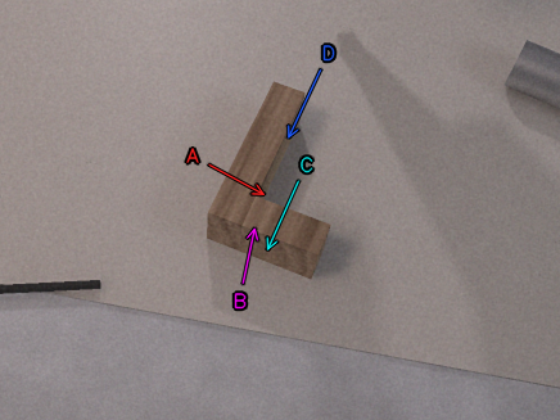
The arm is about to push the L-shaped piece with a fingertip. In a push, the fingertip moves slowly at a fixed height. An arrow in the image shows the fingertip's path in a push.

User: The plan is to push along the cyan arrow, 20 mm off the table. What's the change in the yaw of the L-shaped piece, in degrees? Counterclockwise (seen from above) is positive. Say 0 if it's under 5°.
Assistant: -16

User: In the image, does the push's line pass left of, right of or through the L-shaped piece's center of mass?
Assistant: Right of it

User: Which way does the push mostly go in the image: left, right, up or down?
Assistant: down

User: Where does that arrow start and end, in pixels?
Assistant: From [298, 181] to [267, 248]
